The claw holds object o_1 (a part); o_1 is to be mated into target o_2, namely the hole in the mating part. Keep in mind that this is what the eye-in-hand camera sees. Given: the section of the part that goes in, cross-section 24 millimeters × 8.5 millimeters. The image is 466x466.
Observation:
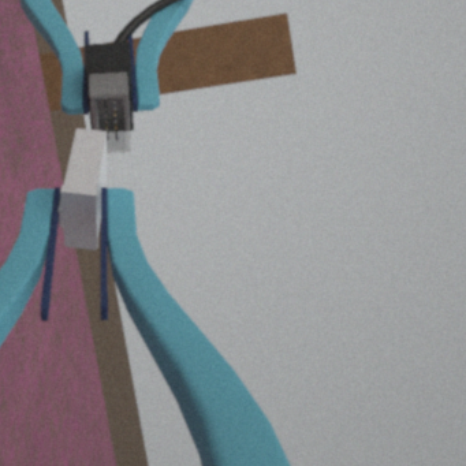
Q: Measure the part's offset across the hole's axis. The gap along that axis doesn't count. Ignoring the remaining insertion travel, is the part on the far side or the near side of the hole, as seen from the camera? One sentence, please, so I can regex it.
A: It is on the near side.

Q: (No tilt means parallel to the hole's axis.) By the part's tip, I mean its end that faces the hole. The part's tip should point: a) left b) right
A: a

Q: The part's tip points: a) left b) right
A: b

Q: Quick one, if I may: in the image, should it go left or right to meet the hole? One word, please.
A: right

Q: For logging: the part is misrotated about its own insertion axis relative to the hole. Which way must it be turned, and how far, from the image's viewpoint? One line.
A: counterclockwise 3.4 degrees

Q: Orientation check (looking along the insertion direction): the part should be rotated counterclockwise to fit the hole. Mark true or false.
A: True
